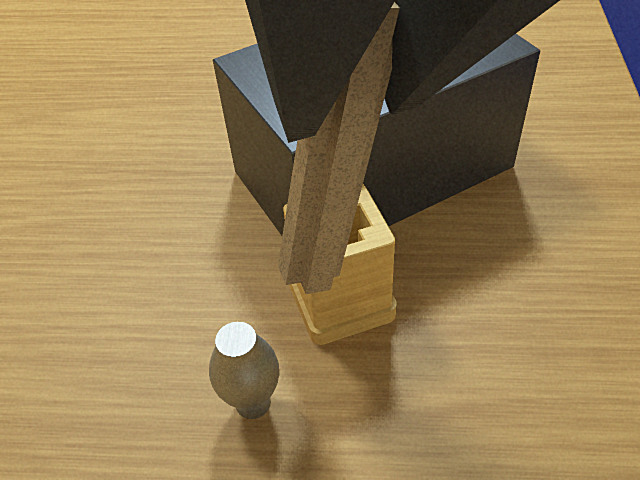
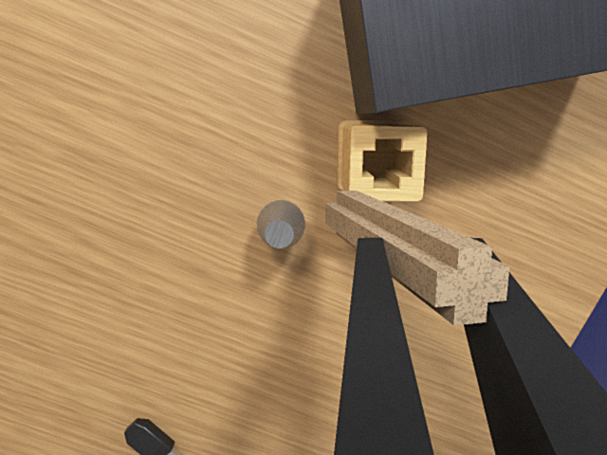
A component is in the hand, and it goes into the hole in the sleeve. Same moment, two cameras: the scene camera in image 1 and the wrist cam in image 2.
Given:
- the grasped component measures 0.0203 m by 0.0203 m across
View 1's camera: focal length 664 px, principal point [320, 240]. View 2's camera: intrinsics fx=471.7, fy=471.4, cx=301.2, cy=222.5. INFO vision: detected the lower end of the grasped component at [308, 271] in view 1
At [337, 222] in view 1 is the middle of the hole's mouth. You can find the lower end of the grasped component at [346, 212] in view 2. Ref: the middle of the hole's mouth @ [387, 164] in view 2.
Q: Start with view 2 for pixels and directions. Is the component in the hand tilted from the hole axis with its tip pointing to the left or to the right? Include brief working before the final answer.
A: Tip at [346, 212]
50 mm back along its center line: [389, 237]
If it were straight, that would be at [359, 240]
The difference has a component of 30.2 px to the right
At about 2.77 px/mm, that's 30.2 / 2.77 = 10.9 mm
Its rear end leans asin(10.9 / 50) = 13° that way, so its tip points to the left
Final answer: left

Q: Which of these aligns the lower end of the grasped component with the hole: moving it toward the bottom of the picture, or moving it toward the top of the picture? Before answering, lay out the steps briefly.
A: Tip at [346, 212], hole at [387, 164]
Gap along the axis ≈ 4.5 mm
Pushed straight in, it lands at [345, 210]
Its miss has a component of 46.2 px toward the bottom of the picture
Scale that way ≈ 2.12 px/mm
Offset = 46.2 / 2.12 = 21.8 mm
Final answer: up

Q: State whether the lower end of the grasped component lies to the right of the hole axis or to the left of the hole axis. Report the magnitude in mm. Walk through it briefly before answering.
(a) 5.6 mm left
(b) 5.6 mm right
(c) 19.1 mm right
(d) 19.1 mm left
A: Tip at [346, 212], hole at [387, 164]
Gap along the axis ≈ 4.5 mm
Pushed straight in, it lands at [345, 210]
Its miss has a component of 40.9 px to the left
Scale that way ≈ 2.14 px/mm
Offset = 40.9 / 2.14 = 19.1 mm
Final answer: d

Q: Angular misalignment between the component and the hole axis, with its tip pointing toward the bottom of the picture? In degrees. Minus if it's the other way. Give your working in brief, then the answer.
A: Tip at [346, 212]
50 mm back along its center line: [389, 237]
If it were straight, that would be at [359, 240]
The difference has a component of 1.8 px toward the top of the picture
At about 2.68 px/mm, that's 1.8 / 2.68 = 0.7 mm
Its rear end leans asin(0.7 / 50) = 1° that way, so its tip points toward the bottom of the picture
Final answer: +1
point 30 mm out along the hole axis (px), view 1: [334, 165]
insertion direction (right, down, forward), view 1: [0.05, 0.65, 0.75]
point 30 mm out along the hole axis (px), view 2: [401, 171]
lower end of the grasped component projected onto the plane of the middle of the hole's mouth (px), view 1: [309, 278]

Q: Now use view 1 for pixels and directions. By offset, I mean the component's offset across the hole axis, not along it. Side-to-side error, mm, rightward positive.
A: -12.0 mm

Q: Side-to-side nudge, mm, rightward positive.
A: 12.0 mm

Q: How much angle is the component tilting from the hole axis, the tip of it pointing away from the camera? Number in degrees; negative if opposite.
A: -4

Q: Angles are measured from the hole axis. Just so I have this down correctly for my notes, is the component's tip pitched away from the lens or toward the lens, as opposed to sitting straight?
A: Toward
